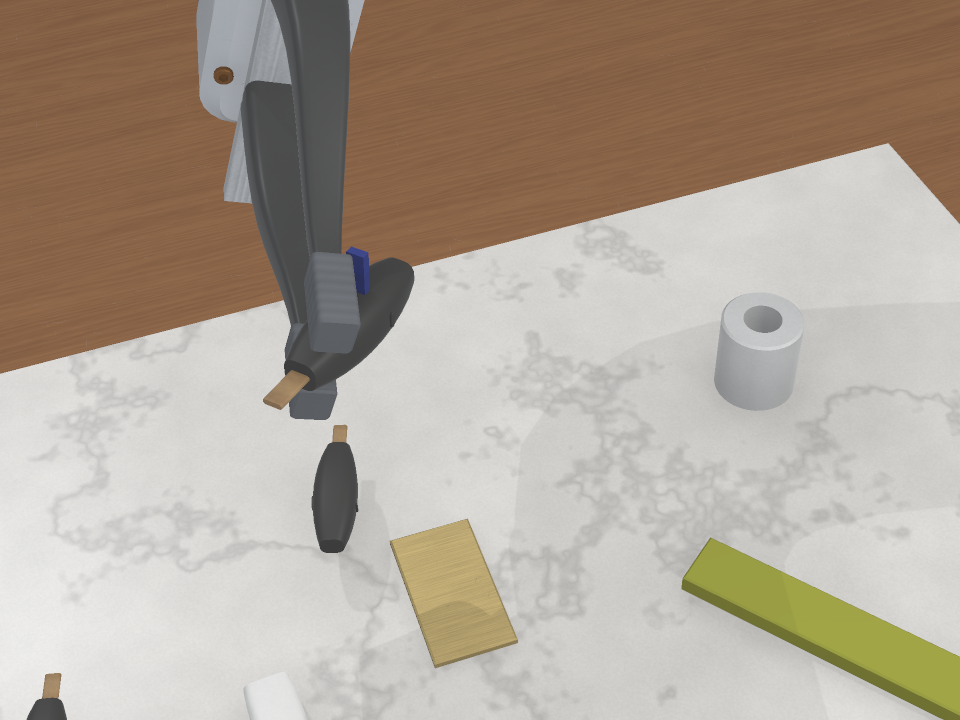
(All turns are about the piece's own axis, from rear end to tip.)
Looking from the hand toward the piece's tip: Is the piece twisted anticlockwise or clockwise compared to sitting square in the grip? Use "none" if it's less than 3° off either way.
clockwise
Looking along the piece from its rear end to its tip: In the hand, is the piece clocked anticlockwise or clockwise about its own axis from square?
clockwise
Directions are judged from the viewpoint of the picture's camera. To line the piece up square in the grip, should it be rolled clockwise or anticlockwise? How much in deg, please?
17° clockwise
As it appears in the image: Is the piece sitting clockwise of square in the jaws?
no
